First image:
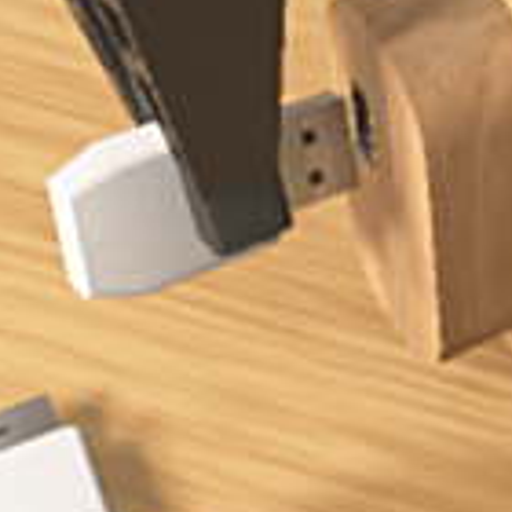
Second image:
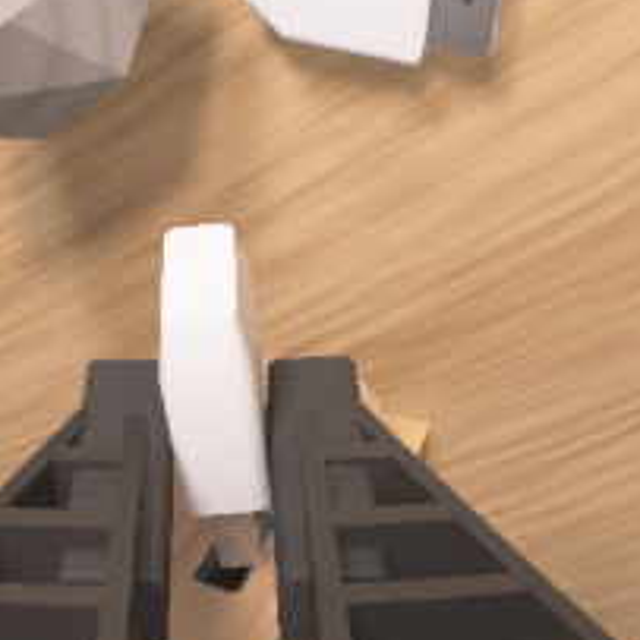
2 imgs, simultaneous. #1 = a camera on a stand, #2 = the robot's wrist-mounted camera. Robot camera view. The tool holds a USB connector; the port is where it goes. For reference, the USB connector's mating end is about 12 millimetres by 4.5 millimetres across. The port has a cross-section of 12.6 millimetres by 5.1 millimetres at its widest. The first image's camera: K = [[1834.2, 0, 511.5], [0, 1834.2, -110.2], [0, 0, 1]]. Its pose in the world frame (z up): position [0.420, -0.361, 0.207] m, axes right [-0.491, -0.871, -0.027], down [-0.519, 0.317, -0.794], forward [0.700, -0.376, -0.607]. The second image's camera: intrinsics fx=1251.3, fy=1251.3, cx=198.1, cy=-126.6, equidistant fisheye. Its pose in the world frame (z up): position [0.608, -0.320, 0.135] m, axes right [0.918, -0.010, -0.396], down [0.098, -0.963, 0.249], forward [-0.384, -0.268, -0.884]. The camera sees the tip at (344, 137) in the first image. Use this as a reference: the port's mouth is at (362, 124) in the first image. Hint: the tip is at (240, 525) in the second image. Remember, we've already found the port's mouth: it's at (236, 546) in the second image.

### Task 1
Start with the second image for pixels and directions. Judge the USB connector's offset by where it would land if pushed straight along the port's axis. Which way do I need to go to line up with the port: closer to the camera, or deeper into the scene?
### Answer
Closer to the camera.

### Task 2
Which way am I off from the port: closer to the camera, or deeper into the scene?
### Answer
Deeper into the scene.

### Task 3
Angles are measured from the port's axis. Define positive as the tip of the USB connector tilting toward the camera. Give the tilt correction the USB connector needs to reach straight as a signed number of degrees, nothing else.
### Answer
5

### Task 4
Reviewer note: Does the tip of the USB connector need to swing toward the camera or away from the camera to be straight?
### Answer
The tip needs to swing 5° toward the camera.

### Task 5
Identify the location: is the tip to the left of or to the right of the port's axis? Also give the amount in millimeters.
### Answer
0.3 mm right

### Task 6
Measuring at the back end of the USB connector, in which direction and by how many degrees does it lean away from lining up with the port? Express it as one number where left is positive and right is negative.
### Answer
+6°

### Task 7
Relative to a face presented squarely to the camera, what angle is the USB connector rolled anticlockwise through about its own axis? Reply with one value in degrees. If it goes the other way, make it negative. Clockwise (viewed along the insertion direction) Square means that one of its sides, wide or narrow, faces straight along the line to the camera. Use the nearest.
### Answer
-6

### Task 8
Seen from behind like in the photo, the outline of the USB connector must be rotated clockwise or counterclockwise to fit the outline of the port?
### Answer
clockwise
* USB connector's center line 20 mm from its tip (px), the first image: (196, 191)
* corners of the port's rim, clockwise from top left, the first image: (349, 75), (368, 100), (375, 173), (357, 147)
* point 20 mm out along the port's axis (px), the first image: (212, 186)
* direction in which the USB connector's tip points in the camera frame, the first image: [0.83, -0.25, 0.49]
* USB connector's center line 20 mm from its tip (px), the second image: (218, 396)
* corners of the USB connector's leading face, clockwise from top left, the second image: (218, 486), (259, 482), (263, 566), (219, 569)
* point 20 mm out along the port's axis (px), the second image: (237, 408)
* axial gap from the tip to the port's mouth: 2.5 mm
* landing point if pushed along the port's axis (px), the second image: (239, 540)
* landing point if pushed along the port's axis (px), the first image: (363, 130)
